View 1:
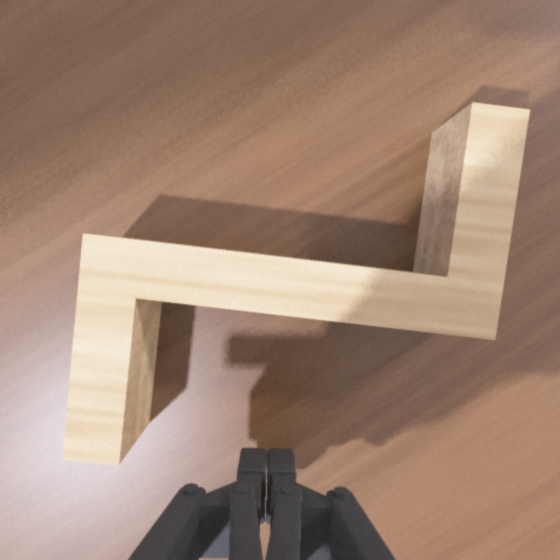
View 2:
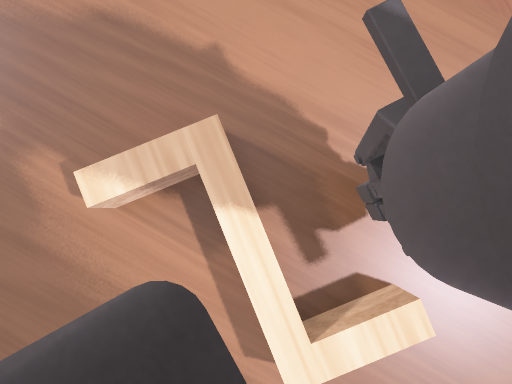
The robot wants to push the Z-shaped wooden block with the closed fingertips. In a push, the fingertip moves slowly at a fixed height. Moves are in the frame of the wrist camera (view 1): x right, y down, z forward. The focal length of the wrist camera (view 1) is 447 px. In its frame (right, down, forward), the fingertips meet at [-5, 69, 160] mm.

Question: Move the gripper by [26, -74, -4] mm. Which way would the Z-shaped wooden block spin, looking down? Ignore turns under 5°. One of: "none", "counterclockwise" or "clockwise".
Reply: counterclockwise
